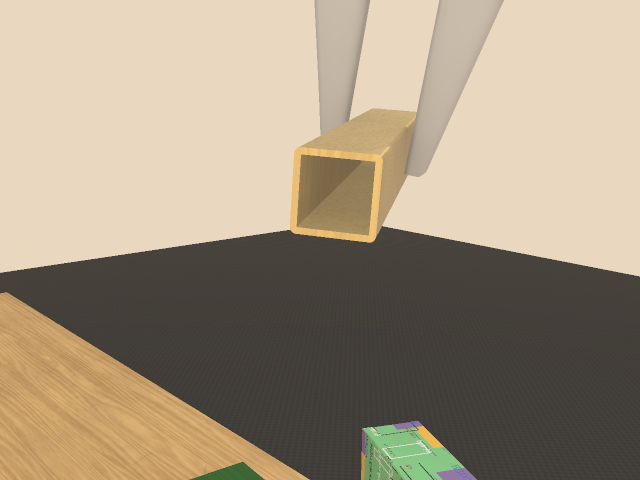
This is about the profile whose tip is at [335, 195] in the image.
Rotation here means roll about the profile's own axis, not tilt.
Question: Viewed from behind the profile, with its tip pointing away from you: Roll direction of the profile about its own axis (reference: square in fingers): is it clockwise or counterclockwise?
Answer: Clockwise
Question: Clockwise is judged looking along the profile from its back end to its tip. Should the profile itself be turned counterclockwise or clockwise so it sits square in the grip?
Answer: Counterclockwise
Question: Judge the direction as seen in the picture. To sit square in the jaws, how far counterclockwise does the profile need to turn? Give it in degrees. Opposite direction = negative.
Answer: -6
